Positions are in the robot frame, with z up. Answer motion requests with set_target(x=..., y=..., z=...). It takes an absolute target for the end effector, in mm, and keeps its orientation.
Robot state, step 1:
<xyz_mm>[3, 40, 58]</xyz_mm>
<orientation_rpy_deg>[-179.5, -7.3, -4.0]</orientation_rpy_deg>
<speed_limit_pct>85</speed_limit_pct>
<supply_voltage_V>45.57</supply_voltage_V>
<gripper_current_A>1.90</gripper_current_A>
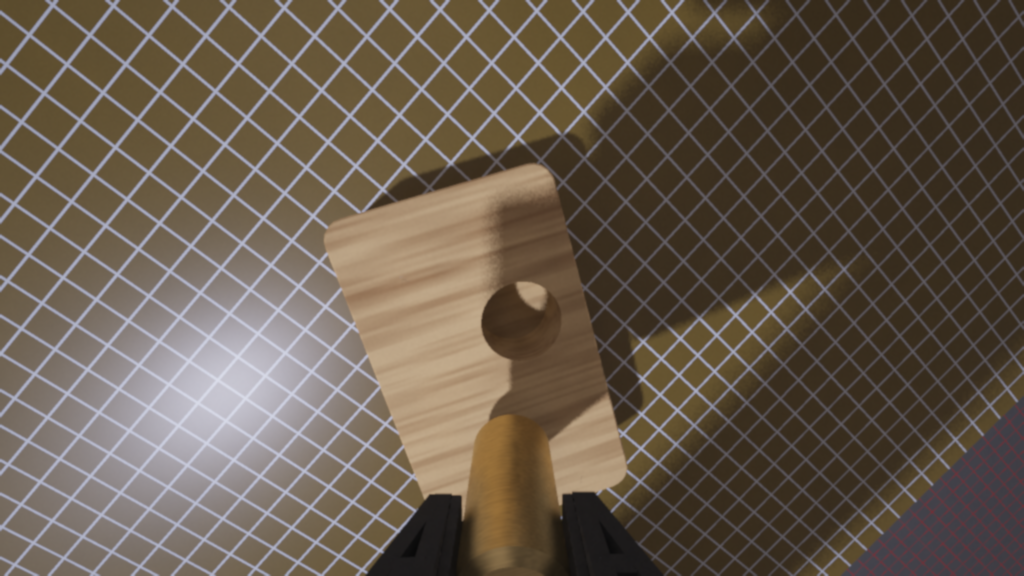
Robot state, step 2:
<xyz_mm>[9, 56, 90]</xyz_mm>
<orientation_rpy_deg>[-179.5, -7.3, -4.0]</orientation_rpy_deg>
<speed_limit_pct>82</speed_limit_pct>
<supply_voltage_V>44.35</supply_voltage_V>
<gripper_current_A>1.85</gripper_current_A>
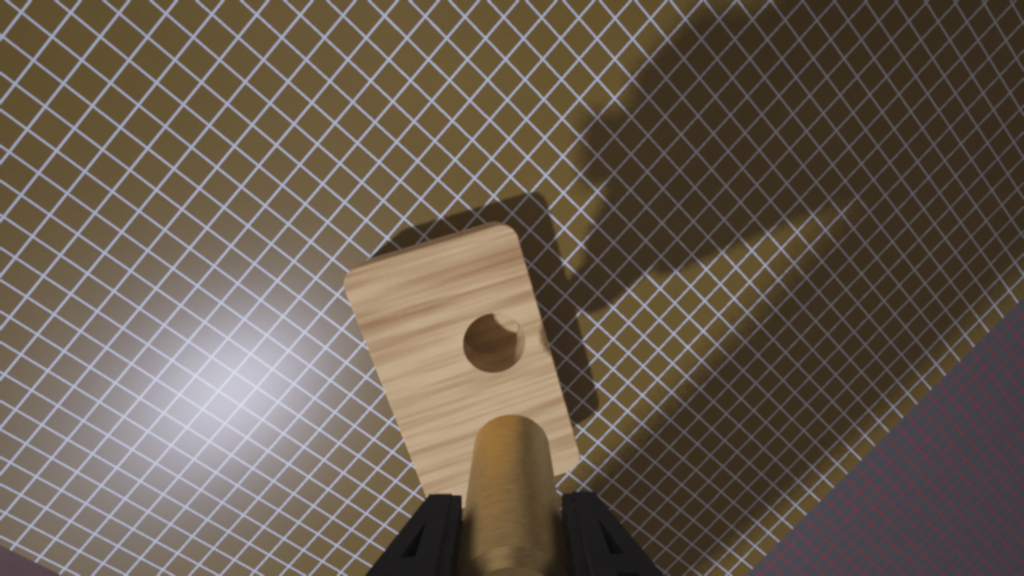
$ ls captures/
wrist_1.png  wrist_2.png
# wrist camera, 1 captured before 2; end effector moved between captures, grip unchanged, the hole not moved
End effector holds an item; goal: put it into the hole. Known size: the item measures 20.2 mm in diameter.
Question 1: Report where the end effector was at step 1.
[3, 40, 58]
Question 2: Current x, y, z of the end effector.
[9, 56, 90]
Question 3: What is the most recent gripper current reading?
1.85 A
